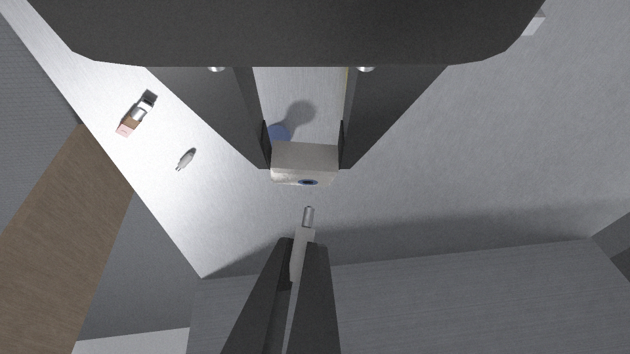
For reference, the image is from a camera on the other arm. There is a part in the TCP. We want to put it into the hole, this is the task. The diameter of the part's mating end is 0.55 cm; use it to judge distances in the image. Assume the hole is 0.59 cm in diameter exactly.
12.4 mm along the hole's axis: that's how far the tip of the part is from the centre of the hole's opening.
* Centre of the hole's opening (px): (307, 182)
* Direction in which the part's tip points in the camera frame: [0.17, -0.96, 0.22]
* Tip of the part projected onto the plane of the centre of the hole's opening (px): (310, 183)
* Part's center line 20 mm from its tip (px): (302, 246)
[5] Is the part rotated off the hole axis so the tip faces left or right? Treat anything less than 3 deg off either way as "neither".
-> Right
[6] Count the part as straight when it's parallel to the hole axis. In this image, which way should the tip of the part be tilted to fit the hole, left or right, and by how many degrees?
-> Left, 8 degrees
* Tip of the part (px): (309, 206)
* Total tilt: 10 deg
